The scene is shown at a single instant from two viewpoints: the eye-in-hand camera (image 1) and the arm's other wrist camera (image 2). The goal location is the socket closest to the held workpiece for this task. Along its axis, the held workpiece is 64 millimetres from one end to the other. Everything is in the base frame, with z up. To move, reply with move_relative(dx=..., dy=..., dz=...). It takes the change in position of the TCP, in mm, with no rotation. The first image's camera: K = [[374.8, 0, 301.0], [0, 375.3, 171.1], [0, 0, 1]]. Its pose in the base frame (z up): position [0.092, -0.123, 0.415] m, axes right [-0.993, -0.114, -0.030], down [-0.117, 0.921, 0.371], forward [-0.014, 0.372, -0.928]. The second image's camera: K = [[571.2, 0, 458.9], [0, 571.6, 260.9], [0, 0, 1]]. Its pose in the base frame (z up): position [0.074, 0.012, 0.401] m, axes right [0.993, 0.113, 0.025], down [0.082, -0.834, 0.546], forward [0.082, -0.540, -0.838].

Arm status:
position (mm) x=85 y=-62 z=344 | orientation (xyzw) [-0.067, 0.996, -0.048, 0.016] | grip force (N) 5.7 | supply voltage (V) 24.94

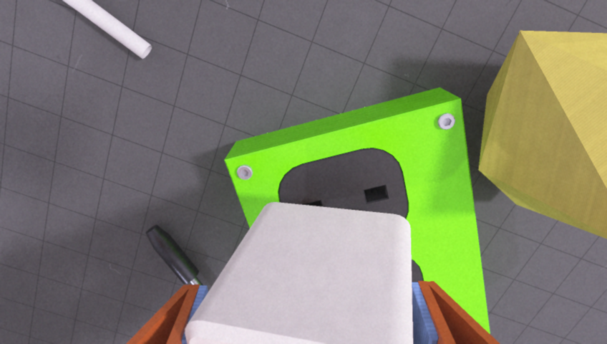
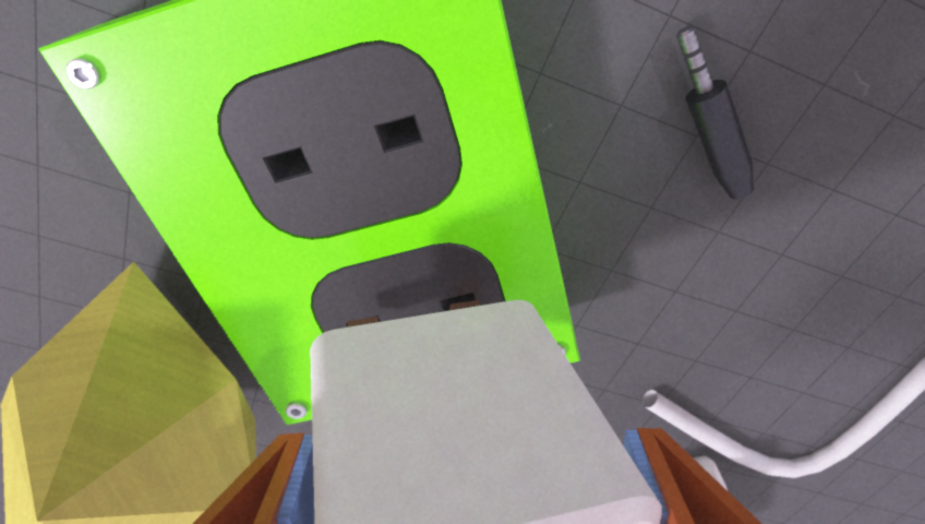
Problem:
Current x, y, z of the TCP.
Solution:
x=85 y=-62 z=344

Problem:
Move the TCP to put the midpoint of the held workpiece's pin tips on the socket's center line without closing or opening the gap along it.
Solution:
move_relative(dx=0, dy=-3, dz=0)

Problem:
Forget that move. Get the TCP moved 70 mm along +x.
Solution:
move_relative(dx=70, dy=0, dz=0)
